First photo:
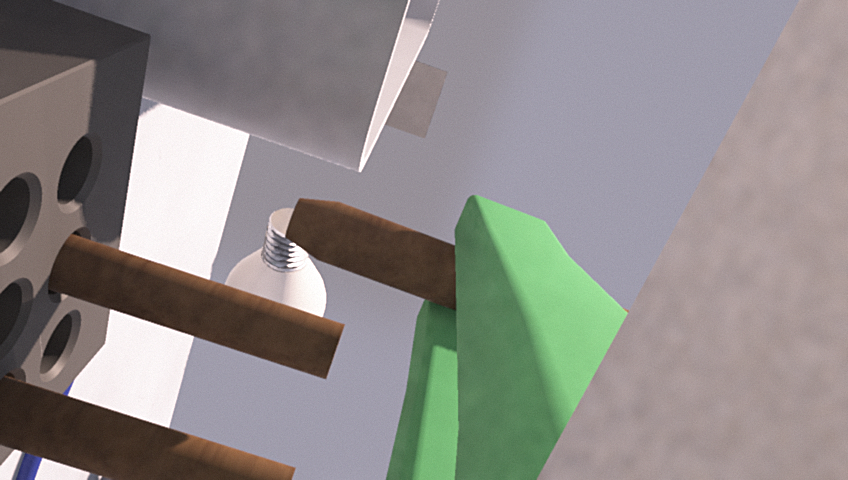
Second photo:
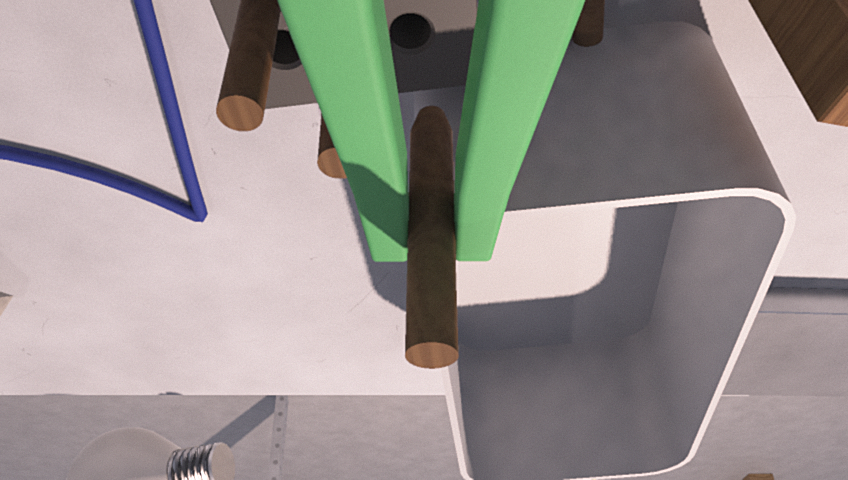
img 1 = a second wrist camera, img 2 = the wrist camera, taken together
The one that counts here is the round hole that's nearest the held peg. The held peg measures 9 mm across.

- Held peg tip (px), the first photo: x=292, y=217
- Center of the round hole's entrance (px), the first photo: x=80, y=172
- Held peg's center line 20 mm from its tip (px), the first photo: x=422, y=265
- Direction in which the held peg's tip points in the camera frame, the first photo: [-0.93, -0.35, -0.10]
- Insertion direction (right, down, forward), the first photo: [-0.94, -0.32, -0.06]
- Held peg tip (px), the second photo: x=431, y=116
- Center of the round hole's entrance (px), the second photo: x=410, y=33
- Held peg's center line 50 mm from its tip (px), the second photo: x=431, y=311
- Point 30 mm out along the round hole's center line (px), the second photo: x=413, y=115
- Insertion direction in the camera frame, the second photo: [-0.04, -0.77, 0.63]
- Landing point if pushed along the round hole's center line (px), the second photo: x=426, y=33
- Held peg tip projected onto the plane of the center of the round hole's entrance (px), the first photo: x=85, y=147
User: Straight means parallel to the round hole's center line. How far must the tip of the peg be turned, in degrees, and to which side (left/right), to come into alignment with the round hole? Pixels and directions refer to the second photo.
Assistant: 2 degrees, left
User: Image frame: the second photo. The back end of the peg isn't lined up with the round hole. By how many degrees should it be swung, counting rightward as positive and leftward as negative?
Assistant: +2°
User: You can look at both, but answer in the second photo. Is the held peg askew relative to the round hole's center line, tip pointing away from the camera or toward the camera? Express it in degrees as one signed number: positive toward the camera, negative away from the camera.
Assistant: 1
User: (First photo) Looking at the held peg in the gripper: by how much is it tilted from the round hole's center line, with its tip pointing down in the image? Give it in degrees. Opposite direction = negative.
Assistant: -2
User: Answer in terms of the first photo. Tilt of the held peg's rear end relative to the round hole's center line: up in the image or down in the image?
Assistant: Down
